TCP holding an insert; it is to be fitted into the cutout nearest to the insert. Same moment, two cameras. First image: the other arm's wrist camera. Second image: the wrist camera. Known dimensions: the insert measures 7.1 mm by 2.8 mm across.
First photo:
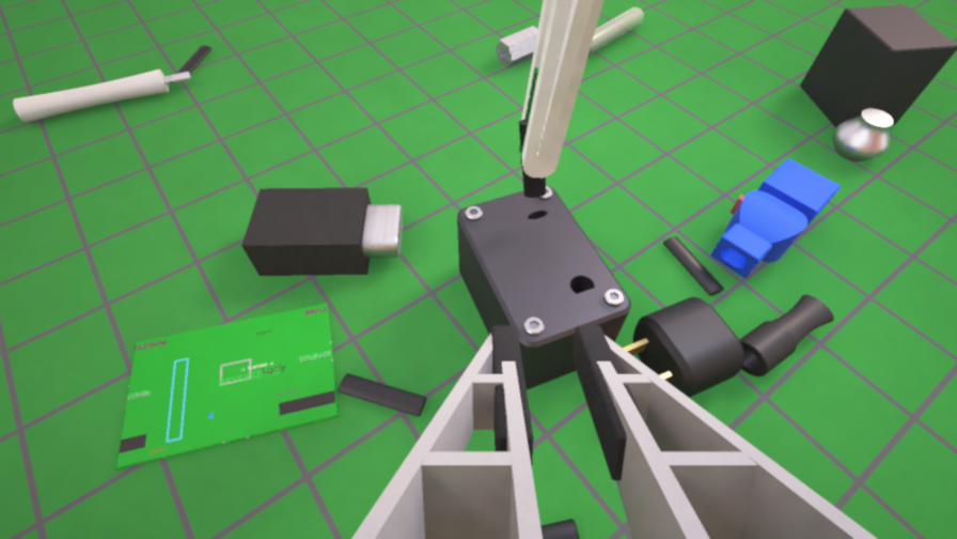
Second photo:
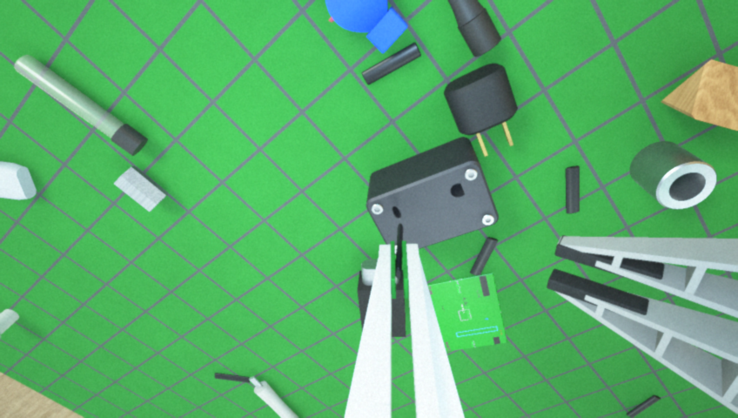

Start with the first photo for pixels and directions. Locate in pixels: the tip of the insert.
(535, 195)
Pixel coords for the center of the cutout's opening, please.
(537, 214)
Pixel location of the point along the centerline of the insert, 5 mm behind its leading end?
(534, 184)
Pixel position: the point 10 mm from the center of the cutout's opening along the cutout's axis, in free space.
(540, 193)
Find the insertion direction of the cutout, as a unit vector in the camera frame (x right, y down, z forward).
[-0.01, 0.59, 0.81]
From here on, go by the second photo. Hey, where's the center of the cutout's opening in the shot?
(396, 212)
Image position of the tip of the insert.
(400, 228)
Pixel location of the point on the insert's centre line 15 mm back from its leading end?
(399, 250)
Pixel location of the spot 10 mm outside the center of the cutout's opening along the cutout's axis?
(396, 223)
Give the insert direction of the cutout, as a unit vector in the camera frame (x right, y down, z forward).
[0.07, -0.52, 0.85]
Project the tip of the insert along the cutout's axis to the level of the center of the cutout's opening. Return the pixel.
(400, 216)
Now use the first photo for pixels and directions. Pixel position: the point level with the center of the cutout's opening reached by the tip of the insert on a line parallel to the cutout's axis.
(531, 218)
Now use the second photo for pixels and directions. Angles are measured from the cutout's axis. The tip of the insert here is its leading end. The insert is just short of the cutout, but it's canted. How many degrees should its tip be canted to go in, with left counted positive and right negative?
+2°
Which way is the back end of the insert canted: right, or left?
It's canted left.
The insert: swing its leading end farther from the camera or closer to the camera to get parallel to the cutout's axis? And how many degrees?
8 deg farther
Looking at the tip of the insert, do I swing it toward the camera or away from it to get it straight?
Away
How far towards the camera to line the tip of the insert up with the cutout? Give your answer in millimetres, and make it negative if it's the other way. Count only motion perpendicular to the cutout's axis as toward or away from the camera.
2.0
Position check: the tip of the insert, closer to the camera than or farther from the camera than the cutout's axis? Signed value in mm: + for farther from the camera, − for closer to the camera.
2.0
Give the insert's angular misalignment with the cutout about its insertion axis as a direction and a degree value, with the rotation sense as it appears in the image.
clockwise 22 deg
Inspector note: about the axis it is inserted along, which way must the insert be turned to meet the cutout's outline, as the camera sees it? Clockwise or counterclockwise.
counterclockwise
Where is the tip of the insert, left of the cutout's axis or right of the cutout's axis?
Right
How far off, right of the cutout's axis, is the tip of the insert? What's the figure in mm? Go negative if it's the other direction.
1.8
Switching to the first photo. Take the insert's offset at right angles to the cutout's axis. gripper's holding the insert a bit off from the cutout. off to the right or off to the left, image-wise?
to the left
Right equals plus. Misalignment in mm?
-1.7 mm
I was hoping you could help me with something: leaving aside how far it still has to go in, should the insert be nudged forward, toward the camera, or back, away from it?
back
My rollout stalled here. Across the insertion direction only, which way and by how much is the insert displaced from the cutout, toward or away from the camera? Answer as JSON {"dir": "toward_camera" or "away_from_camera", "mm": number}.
{"dir": "toward_camera", "mm": 2.1}
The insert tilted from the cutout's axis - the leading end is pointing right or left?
Right
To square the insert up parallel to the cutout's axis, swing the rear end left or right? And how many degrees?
8 deg right
